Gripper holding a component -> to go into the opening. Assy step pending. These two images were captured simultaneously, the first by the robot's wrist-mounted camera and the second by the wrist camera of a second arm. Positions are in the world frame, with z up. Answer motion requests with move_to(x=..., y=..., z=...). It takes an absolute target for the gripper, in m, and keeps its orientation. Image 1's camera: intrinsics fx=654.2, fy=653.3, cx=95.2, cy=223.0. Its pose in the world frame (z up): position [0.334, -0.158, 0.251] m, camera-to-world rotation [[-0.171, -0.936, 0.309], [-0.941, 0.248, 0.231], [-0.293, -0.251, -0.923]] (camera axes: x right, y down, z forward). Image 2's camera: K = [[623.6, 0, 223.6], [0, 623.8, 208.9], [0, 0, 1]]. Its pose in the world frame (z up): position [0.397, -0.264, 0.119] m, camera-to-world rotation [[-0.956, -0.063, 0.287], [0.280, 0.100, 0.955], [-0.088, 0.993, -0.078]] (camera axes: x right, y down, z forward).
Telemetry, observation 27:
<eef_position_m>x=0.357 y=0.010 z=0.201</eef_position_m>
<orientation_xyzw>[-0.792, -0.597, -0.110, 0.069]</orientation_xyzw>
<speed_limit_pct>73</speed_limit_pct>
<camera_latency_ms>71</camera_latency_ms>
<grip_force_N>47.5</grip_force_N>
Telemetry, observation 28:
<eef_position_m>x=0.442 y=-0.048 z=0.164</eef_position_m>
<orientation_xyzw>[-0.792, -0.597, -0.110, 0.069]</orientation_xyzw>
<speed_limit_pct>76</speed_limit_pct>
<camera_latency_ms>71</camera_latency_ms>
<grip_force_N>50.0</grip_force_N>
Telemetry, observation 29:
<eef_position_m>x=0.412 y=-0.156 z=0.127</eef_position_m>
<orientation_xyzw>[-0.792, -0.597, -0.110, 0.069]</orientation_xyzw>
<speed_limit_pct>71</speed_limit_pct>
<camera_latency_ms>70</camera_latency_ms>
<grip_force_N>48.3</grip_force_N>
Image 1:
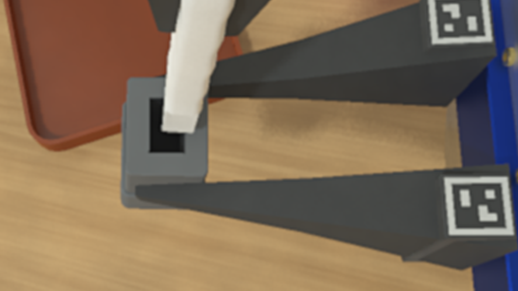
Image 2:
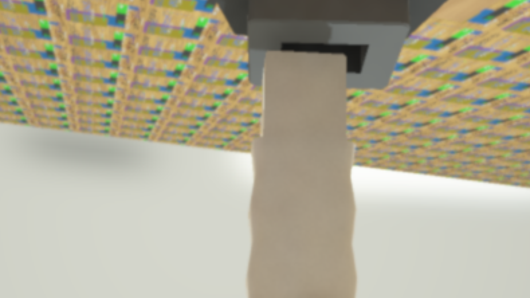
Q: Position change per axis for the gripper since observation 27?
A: x=0.055 y=-0.166 z=-0.074

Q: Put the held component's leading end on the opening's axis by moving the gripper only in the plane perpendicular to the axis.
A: move_to(x=0.409, y=-0.152, z=0.128)
